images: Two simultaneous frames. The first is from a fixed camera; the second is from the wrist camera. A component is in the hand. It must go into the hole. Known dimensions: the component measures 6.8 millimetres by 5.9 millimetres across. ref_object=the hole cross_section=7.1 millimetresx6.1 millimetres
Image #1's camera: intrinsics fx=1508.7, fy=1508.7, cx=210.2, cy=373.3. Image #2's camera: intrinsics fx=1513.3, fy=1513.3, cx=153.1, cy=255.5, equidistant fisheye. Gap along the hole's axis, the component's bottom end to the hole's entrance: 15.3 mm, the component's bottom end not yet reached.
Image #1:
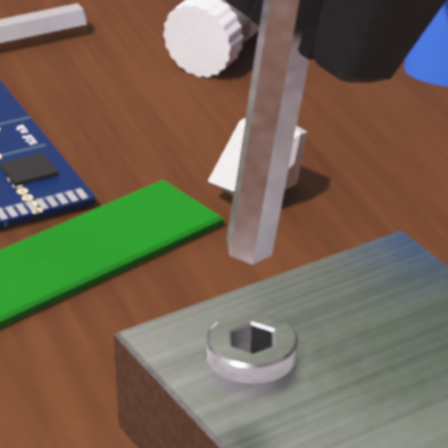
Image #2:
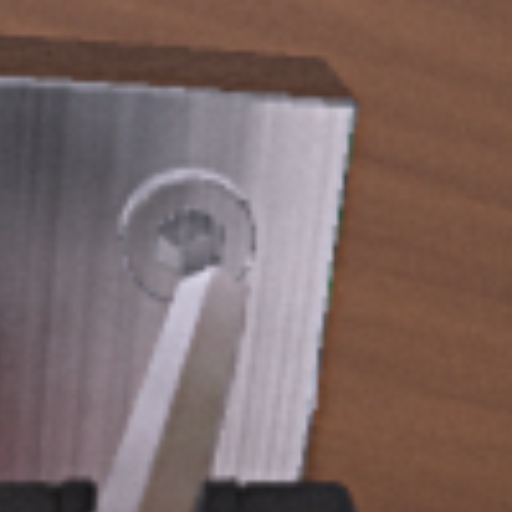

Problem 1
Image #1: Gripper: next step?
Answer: Swing the component's rear end 6.4 deg left and 11.5 deg to the far side, pivoting on its tip. Turn it 5.6 deg clockwise, as seen from its rear end. Shift the component 0.7 mm right. Then push it straight in.
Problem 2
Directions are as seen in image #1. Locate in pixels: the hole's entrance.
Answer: (252, 337)
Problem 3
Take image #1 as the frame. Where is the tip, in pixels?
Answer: (248, 248)
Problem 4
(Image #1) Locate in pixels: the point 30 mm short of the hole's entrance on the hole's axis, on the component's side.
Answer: (255, 156)
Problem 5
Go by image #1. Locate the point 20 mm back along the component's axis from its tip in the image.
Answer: (267, 139)
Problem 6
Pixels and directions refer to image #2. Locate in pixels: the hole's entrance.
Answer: (189, 243)
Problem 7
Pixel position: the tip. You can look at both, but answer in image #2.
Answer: (213, 300)
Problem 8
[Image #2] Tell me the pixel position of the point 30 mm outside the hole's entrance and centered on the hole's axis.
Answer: (230, 378)
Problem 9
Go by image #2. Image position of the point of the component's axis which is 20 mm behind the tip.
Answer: (186, 393)
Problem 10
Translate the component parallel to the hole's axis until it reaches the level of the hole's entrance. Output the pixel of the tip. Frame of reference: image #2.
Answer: (194, 238)
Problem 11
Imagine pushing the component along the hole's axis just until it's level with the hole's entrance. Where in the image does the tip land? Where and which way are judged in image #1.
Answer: (247, 337)
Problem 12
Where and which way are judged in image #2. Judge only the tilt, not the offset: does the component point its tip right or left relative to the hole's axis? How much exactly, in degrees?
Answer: right, 11.8 deg
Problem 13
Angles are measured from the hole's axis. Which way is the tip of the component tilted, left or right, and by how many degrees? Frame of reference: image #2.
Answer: Right, 11.8 degrees
